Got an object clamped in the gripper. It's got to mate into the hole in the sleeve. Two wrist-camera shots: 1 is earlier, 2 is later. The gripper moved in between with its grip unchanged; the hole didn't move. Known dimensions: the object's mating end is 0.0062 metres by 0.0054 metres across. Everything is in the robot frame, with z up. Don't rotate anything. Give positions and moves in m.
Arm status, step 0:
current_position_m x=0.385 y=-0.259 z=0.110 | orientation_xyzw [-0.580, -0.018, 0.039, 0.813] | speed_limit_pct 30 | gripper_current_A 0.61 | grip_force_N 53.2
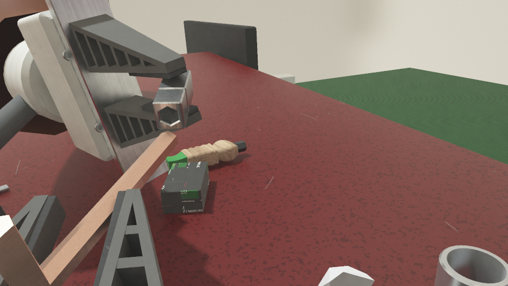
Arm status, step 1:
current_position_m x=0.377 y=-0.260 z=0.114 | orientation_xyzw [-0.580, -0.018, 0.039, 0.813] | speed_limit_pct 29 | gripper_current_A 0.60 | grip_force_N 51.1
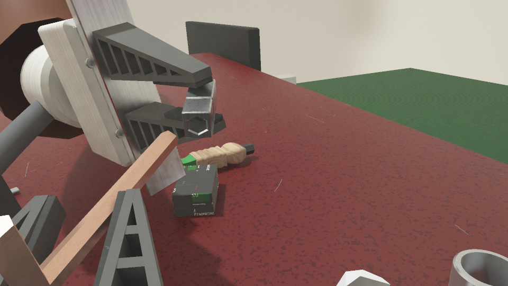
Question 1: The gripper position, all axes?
x=0.377 y=-0.260 z=0.114
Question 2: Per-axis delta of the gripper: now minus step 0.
x=-0.008 y=-0.001 z=0.004
